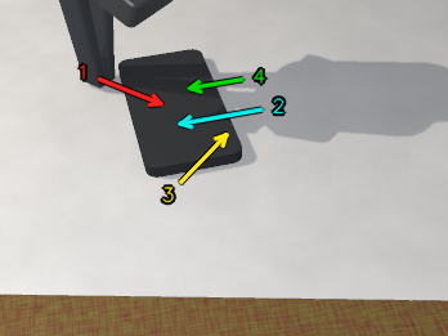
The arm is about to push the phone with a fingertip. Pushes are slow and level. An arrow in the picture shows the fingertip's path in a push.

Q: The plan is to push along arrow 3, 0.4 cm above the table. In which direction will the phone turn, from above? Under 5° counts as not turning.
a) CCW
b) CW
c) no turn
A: a
